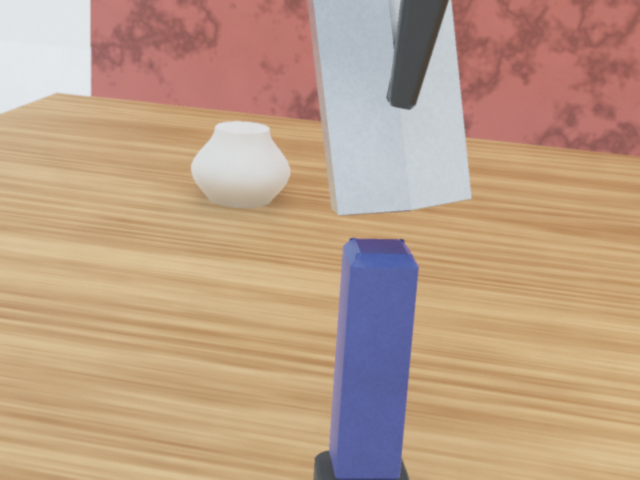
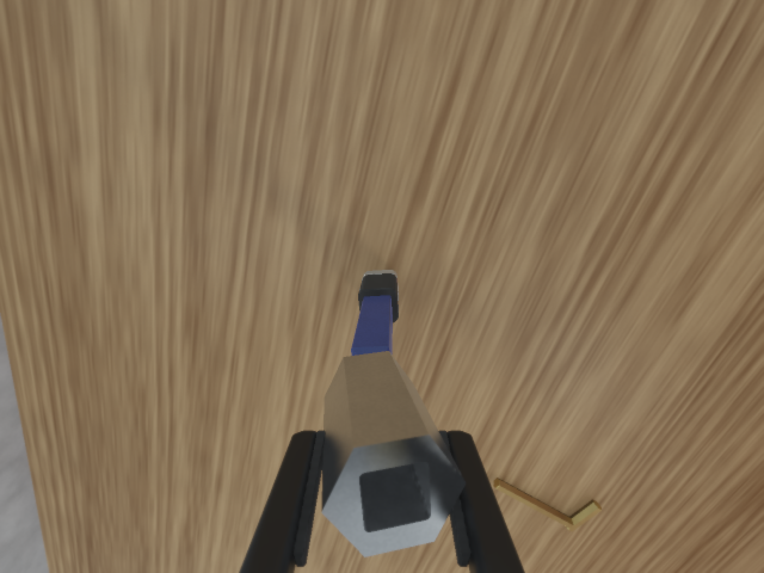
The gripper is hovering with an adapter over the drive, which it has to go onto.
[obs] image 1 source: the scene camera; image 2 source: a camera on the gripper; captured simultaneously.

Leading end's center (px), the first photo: (399, 205)
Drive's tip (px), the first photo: (380, 246)
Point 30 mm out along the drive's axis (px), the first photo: (393, 86)
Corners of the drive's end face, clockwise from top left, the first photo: (349, 236), (403, 237), (413, 256), (356, 254)
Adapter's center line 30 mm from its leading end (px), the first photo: (381, 40)
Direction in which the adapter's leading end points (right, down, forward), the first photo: [0.12, 0.99, 0.11]
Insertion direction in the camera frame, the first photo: [-0.06, 0.95, 0.31]
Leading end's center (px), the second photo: (369, 389)
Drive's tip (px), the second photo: (371, 366)
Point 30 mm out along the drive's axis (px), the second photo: (362, 440)
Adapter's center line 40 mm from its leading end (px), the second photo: (396, 496)
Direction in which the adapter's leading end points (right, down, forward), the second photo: [-0.16, -0.19, 0.97]
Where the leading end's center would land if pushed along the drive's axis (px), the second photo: (371, 373)
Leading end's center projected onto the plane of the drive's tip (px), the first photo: (396, 246)
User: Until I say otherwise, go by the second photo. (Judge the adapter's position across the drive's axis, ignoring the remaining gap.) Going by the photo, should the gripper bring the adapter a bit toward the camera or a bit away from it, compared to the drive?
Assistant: A bit toward the camera, 3 mm.
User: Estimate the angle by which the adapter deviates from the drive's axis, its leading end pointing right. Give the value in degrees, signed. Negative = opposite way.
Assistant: -10
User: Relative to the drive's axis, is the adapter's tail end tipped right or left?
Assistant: Right
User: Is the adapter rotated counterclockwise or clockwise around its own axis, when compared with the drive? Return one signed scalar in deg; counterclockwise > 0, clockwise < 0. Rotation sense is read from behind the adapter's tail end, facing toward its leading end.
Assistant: -1
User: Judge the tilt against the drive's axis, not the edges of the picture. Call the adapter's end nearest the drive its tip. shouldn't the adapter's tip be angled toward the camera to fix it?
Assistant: yes
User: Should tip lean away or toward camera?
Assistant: toward
